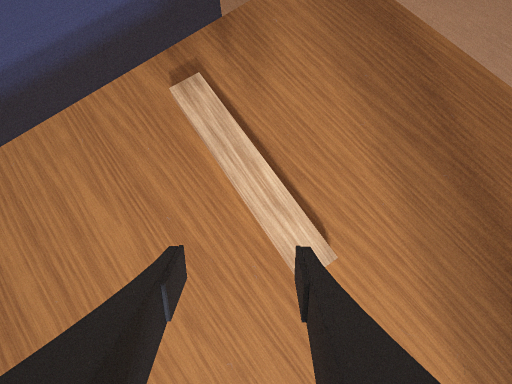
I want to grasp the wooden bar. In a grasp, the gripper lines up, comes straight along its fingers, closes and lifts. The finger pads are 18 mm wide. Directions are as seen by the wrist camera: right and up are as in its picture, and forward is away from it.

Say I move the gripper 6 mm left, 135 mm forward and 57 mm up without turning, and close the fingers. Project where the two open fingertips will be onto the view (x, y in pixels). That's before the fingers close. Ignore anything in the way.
(214, 164) and (268, 164)

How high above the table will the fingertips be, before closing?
15 mm

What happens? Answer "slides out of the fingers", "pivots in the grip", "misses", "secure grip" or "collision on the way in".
collision on the way in

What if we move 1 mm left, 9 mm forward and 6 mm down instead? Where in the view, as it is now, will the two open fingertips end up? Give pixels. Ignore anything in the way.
(188, 269) and (290, 269)

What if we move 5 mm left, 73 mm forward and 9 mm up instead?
(203, 223) and (273, 223)

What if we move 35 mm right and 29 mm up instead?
(262, 198) and (371, 198)

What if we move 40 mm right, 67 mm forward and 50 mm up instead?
(267, 165) and (340, 165)
